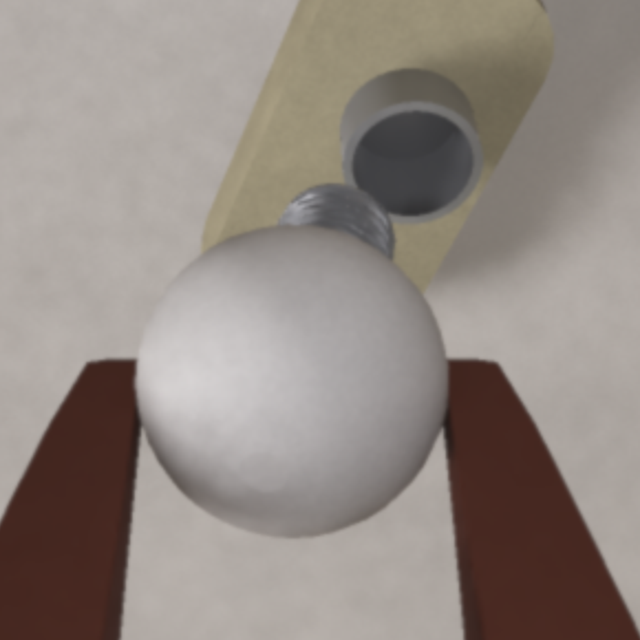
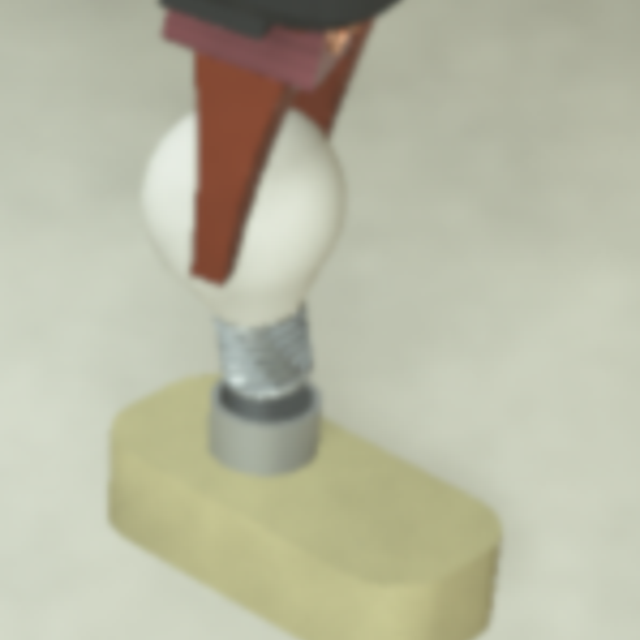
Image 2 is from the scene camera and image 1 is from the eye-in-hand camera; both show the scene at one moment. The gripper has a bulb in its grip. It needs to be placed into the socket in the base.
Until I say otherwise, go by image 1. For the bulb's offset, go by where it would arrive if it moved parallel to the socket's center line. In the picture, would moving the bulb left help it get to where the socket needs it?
No
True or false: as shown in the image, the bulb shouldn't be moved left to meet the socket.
True
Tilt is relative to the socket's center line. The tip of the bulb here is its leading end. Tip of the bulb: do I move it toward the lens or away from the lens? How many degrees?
Toward the lens, 8°
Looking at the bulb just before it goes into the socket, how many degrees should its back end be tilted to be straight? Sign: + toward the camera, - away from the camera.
-8°
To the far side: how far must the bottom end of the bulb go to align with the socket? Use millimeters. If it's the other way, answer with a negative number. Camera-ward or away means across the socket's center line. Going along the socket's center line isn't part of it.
-2.4
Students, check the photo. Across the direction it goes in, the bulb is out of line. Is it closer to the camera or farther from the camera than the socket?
Farther
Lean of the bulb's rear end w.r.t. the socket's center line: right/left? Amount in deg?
9 deg left
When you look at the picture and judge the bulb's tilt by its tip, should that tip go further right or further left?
The tip should go further left.
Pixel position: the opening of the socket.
(412, 165)
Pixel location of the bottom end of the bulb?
(336, 235)
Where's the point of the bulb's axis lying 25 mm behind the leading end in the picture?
(309, 323)
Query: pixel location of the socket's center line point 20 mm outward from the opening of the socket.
(424, 239)
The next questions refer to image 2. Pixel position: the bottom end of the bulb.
(268, 371)
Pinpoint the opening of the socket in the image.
(266, 397)
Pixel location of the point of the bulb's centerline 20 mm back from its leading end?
(255, 283)
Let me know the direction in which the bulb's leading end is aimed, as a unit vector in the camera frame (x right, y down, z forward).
[0.20, 0.72, 0.66]
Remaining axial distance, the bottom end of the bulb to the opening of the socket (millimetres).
12.9 mm
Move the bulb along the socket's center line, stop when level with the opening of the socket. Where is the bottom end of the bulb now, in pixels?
(263, 431)
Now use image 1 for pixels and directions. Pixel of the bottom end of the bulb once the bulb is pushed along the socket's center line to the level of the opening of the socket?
(334, 187)
